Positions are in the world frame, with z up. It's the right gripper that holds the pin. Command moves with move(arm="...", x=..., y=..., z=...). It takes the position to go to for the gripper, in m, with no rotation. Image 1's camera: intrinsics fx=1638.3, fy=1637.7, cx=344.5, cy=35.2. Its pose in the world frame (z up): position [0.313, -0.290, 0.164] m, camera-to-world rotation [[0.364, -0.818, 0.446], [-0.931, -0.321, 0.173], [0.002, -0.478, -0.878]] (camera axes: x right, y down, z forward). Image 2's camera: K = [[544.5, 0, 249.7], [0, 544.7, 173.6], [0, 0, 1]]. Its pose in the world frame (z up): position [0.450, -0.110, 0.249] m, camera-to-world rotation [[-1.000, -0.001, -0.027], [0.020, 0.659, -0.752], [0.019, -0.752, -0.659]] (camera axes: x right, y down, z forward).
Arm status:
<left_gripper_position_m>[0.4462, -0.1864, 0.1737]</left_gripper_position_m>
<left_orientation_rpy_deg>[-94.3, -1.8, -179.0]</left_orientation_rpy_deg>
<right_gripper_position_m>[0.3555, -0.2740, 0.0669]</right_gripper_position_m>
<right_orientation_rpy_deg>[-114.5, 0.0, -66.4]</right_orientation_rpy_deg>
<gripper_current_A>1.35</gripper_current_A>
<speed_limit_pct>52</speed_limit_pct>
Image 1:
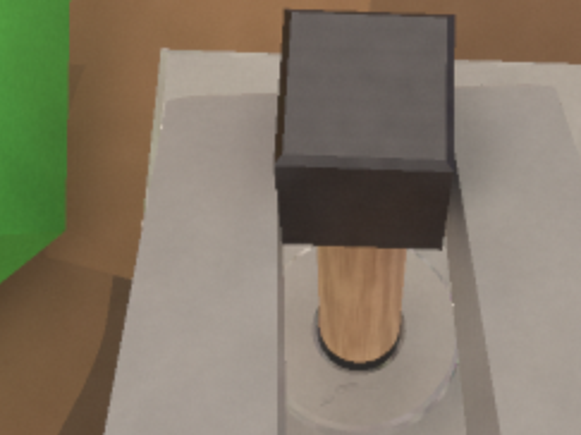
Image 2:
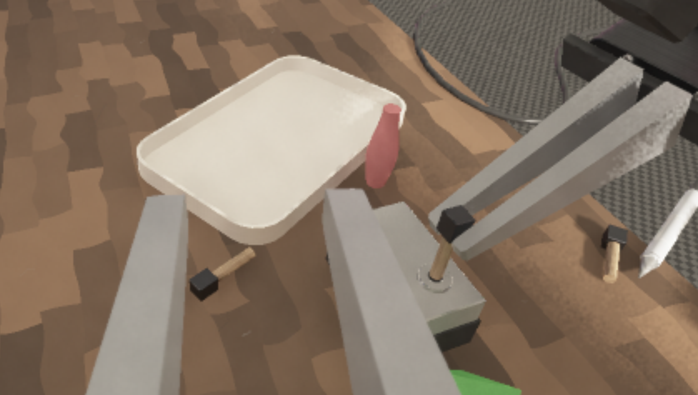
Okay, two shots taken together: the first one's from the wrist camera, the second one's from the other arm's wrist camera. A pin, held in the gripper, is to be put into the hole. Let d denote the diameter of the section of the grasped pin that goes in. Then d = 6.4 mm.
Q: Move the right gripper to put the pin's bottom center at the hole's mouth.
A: move(arm="right", x=0.3555, y=-0.2740, z=0.0655)

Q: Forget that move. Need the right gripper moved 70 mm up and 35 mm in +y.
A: move(arm="right", x=0.3555, y=-0.2390, z=0.1369)
